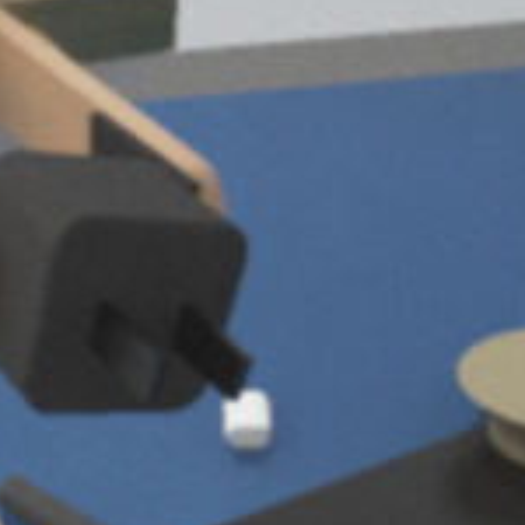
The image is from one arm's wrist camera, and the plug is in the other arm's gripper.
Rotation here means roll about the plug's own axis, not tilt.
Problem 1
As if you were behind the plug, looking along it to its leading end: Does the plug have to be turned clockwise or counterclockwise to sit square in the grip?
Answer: Clockwise
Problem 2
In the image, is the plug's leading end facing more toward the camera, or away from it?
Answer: Toward
